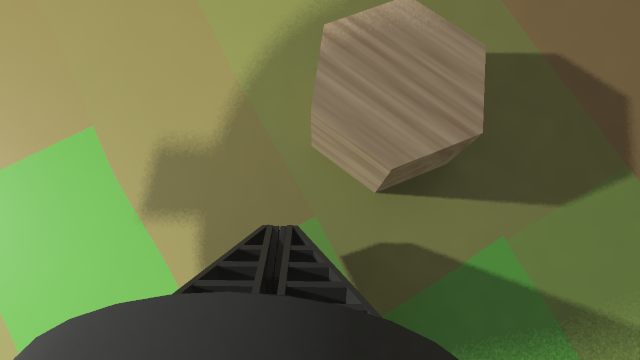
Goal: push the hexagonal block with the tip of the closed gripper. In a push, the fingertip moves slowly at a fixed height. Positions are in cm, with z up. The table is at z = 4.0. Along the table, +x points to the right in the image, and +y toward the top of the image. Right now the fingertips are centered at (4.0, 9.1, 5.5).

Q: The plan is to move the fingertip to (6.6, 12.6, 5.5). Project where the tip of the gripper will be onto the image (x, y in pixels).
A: (370, 121)

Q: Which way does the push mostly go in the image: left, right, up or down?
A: up

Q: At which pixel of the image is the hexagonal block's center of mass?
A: (390, 100)

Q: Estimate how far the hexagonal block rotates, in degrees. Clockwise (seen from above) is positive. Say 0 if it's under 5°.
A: 0
